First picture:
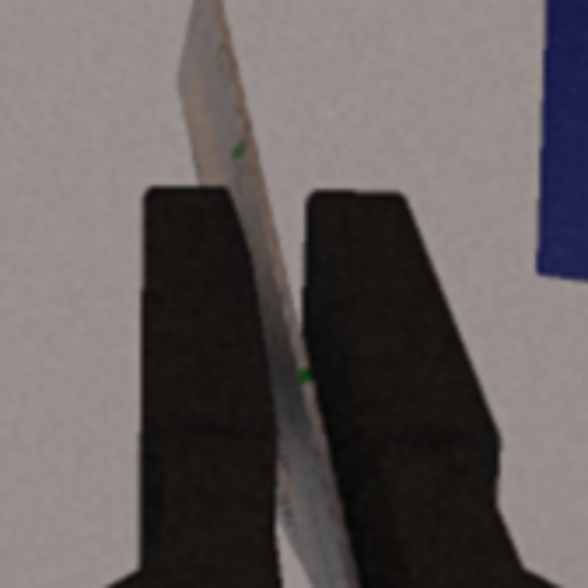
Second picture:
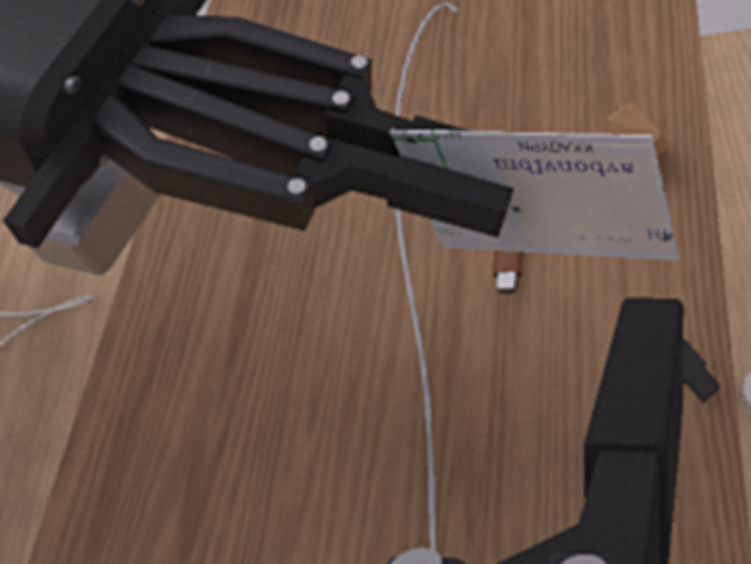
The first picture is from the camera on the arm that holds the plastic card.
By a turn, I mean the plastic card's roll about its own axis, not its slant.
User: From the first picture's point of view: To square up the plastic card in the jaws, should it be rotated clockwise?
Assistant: Yes
